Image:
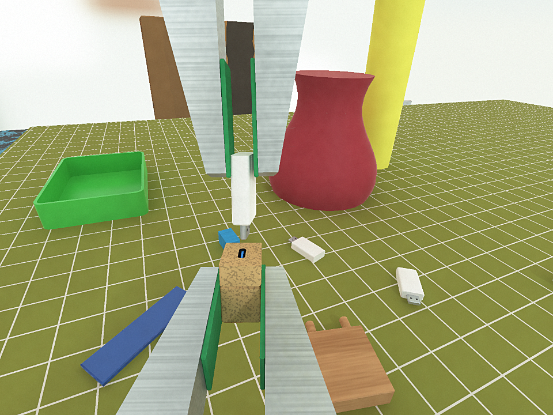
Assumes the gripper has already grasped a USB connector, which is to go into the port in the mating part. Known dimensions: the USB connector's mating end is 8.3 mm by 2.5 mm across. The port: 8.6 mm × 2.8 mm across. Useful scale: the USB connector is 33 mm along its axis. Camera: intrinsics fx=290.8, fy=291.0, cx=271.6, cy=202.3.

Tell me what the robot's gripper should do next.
Turn the USB connector 8.2° anticlockwise, as seen from its back end. Shift the USB connector 1.4 mm to the left and 5.8 mm toward the viewer. Then push it straight in.
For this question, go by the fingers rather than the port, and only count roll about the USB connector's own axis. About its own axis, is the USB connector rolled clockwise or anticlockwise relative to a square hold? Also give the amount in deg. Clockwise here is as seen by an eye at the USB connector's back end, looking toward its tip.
8.2° clockwise
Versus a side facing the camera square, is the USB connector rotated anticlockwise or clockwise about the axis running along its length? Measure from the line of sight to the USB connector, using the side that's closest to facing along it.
Clockwise
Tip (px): (245, 236)
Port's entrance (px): (242, 253)
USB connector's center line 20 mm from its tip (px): (244, 187)
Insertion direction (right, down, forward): [-0.01, 0.96, 0.26]
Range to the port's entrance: 11.4 cm
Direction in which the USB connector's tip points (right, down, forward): [-0.01, 0.96, 0.26]
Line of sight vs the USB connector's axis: 68.3°
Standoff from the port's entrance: 4.6 mm
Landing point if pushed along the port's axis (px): (245, 246)
